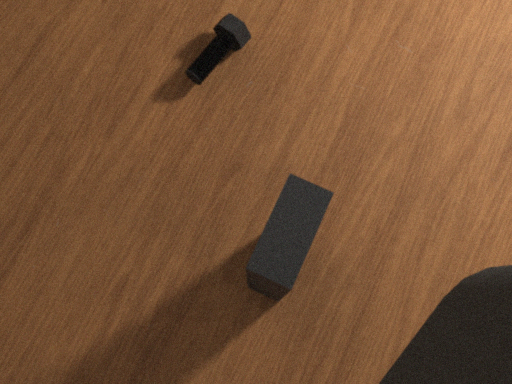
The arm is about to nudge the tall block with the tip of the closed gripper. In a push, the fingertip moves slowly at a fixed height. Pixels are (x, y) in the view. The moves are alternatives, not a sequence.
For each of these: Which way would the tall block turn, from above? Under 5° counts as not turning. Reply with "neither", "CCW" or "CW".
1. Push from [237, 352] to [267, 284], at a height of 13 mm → neither
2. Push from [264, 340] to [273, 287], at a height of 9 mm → neither
